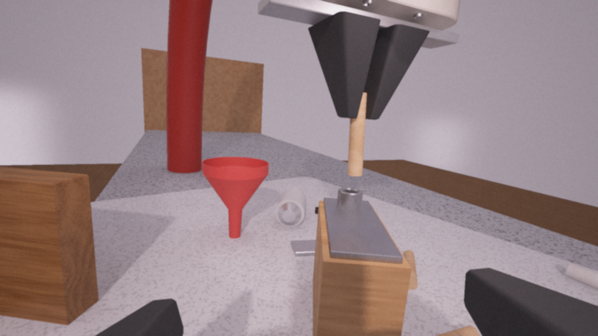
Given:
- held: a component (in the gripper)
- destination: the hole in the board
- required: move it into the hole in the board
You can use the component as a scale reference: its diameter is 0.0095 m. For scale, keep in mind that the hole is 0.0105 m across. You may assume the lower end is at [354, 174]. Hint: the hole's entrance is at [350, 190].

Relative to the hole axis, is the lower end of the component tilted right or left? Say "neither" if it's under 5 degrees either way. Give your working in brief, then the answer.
Lower end at [354, 174]
30 mm back along its center line: [357, 128]
If it were straight, that would be at [359, 128]
The difference has a component of 2.5 px left
At about 1.61 px/mm, that's 2.5 / 1.61 = 1.6 mm
Its top leans asin(1.6 / 30) = 3° that way, so its lower end points right
Answer: neither
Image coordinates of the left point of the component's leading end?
[347, 174]
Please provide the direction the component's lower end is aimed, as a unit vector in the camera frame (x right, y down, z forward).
[-0.02, 0.99, 0.16]
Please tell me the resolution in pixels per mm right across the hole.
1.5
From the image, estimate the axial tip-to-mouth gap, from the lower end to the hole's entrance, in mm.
11.4 mm
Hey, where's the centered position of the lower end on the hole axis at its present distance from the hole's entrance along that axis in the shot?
[352, 173]
